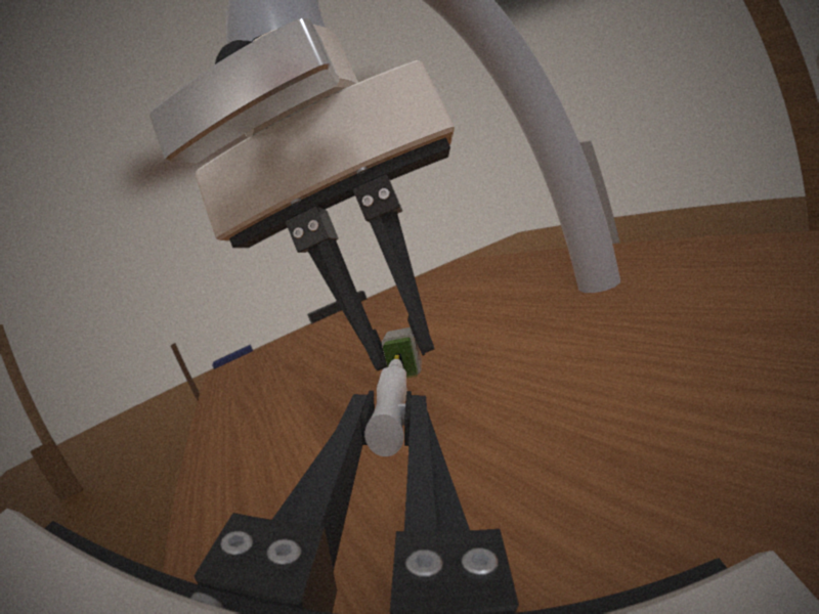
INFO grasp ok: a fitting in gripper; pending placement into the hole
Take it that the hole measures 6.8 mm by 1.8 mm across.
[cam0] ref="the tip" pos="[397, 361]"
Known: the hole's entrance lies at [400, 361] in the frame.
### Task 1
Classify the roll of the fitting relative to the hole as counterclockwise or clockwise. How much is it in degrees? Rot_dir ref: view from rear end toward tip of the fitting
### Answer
Clockwise, 12 deg
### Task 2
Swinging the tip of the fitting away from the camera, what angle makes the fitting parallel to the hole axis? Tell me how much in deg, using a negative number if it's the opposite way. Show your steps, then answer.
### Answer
If it were straight, the fitting would be seen about 17° from end-on
It's seen about 20° from end-on
Its rear end leans 20 - 17 = 3° away from the camera, so its tip points towards the camera
Answer: 3
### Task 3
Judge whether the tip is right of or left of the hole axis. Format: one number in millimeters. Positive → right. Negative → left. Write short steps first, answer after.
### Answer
Tip at [397, 361], hole at [400, 361]
Gap along the axis ≈ 0.3 mm
Pushed straight in, it lands at [397, 361]
Its miss has a component of 2.8 px left
Scale that way ≈ 2.2 px/mm
Offset = 2.8 / 2.2 = 1.3 mm
Answer: -1.3
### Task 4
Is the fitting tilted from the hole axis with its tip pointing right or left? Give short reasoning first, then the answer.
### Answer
Tip at [397, 361]
50 mm back along its center line: [388, 411]
If it were straight, that would be at [383, 404]
The difference has a component of 6.6 px right
At about 3.07 px/mm, that's 6.6 / 3.07 = 2.1 mm
Its rear end leans asin(2.1 / 50) = 2° that way, so its tip points left
Answer: Left
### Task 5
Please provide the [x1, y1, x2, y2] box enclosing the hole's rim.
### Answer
[396, 353, 403, 368]
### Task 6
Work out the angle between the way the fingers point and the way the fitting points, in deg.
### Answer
0 deg
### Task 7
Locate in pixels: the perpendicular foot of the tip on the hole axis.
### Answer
[400, 361]
